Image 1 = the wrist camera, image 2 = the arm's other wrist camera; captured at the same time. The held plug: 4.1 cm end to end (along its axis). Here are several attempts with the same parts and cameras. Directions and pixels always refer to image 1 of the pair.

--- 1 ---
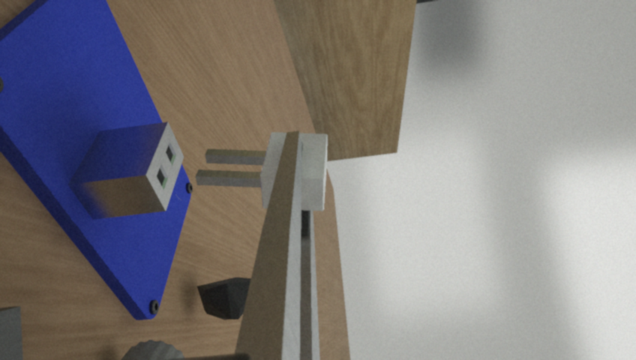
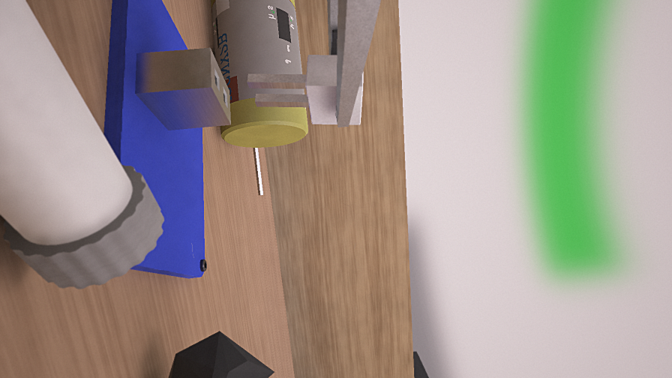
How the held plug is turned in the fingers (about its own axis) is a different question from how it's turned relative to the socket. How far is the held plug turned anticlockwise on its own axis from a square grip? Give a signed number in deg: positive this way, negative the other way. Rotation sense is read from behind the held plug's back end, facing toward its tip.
0
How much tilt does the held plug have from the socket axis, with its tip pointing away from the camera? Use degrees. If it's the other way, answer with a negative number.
-2
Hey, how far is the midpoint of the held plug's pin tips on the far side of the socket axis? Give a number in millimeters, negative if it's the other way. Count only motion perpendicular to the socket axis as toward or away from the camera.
1
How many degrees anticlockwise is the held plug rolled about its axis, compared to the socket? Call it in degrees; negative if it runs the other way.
-4
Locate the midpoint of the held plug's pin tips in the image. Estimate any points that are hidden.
(202, 166)
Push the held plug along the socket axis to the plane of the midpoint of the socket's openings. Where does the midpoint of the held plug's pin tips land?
(169, 170)

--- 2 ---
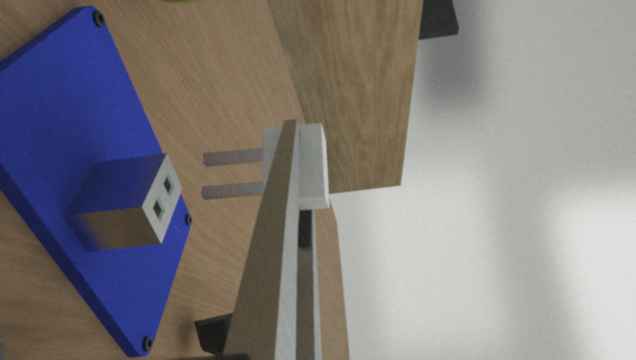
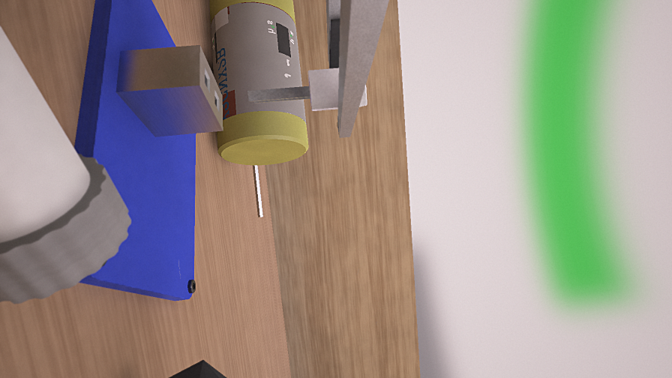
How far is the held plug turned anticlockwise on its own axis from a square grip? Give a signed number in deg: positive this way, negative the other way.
32
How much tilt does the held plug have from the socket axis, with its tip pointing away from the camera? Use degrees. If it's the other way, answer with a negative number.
0
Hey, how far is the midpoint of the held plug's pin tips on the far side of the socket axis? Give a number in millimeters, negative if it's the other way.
5
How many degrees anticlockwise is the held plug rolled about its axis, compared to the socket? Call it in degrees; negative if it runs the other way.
32
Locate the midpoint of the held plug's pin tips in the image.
(204, 176)
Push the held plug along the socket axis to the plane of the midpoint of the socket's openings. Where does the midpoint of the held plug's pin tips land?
(168, 180)

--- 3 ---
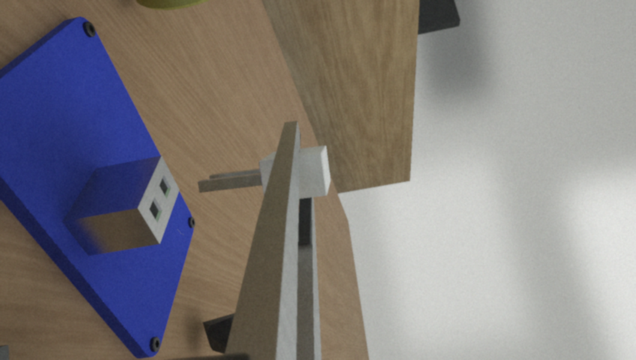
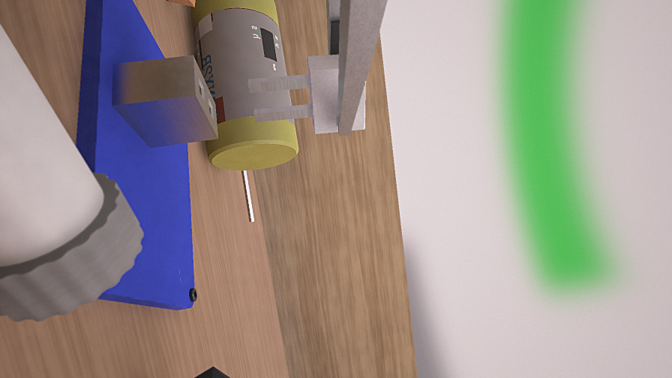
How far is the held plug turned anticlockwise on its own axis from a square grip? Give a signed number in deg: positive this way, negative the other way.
-28
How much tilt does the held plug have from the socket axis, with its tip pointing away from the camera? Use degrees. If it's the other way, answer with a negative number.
-1
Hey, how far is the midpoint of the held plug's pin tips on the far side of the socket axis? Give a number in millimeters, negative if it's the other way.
3
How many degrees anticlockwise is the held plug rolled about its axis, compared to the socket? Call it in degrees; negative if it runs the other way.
-28
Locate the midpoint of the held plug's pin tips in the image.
(206, 183)
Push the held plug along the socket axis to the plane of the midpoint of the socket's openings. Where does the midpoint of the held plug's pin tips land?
(163, 190)
